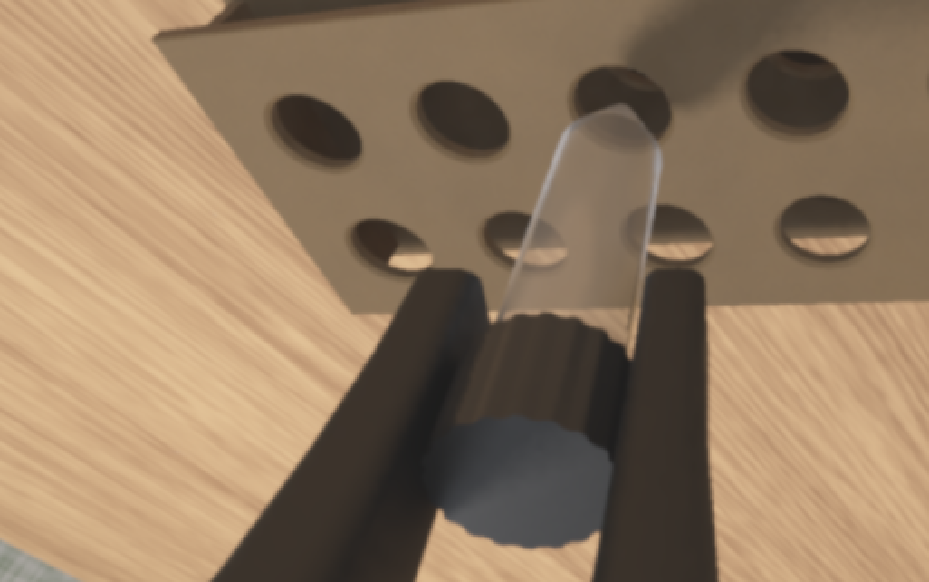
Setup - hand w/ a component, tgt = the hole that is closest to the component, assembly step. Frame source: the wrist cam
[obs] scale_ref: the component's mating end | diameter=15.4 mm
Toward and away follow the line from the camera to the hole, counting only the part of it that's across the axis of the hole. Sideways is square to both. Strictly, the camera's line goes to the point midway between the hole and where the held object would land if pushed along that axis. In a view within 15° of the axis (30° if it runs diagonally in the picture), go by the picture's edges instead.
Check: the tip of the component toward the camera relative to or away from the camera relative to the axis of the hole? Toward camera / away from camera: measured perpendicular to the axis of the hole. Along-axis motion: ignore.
toward
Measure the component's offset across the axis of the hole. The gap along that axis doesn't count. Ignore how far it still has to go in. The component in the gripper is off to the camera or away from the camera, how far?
To the camera, 1 mm.
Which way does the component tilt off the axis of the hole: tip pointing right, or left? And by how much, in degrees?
4 deg left
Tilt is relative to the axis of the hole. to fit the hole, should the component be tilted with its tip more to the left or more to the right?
right
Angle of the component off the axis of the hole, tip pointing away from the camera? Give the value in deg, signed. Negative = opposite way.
12
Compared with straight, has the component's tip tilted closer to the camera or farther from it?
Farther from the camera.
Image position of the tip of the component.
x=621, y=114
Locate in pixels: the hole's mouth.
x=621, y=111
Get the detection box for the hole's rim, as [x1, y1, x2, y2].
[571, 68, 670, 150]
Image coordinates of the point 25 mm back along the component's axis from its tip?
x=599, y=200
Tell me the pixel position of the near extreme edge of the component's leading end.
x=625, y=105
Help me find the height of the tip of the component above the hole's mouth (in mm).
2
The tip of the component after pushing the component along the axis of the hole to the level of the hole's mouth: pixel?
x=625, y=106
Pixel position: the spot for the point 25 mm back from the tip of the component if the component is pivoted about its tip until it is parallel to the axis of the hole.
x=577, y=220
